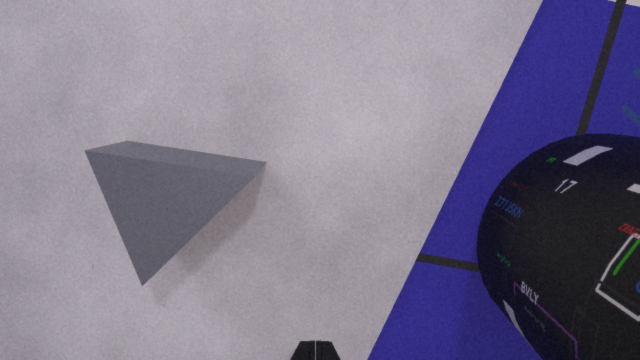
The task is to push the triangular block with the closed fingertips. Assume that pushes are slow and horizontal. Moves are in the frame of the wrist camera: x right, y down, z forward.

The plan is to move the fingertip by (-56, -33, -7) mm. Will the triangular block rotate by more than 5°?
Yes.
